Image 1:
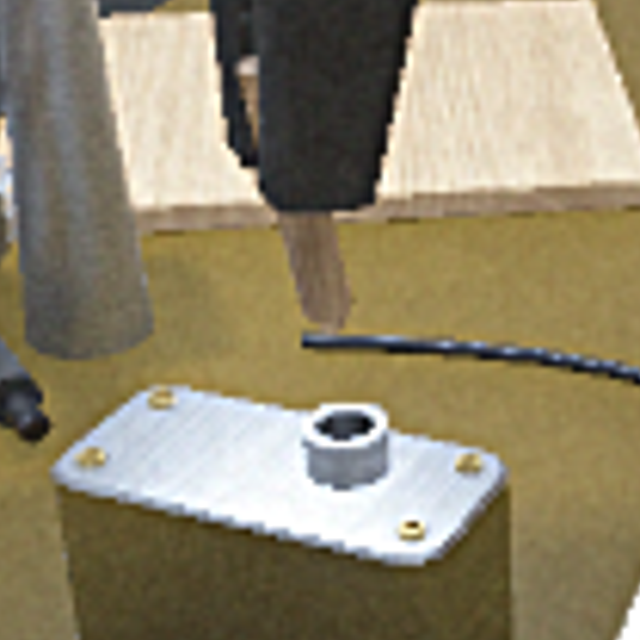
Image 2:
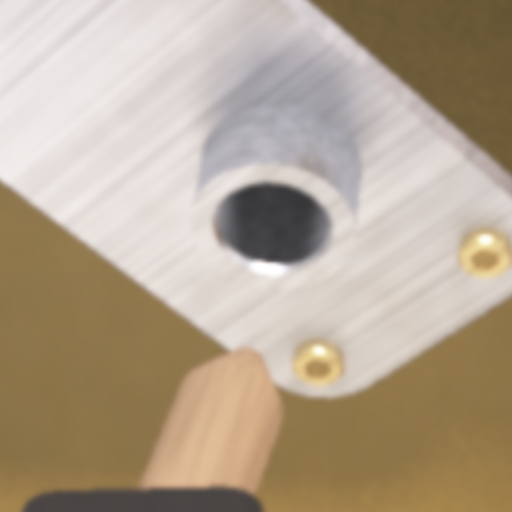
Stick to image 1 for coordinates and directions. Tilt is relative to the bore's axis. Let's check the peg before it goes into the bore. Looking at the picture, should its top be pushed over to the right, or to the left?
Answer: Right
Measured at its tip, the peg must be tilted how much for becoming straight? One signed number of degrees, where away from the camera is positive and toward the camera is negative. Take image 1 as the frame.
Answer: -2°
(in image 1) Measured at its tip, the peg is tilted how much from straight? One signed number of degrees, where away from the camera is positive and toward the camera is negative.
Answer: +2°
